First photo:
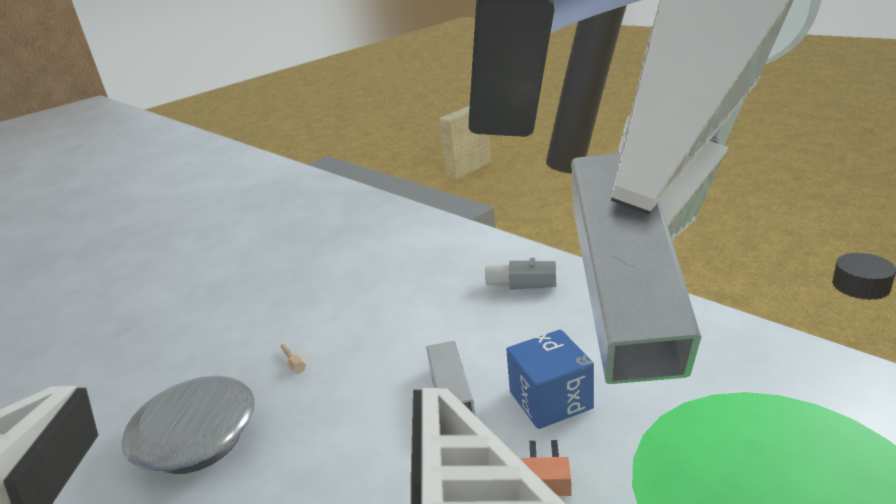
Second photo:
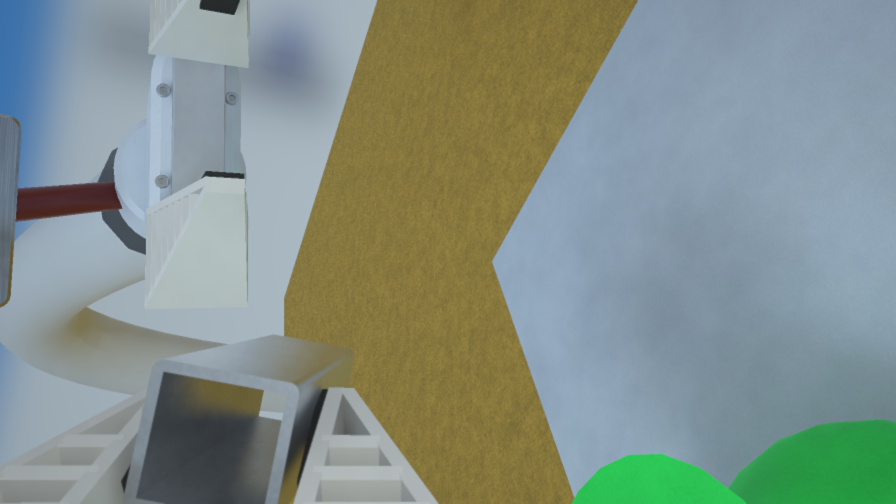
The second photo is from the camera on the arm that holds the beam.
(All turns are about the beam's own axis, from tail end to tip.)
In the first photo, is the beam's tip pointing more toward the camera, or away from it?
toward
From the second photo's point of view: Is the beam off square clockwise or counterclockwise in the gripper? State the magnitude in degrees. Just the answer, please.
clockwise, 10°
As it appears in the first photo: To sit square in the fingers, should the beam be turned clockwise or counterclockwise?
clockwise
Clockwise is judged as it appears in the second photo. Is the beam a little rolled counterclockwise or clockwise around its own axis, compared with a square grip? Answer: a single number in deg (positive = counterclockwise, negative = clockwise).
-10
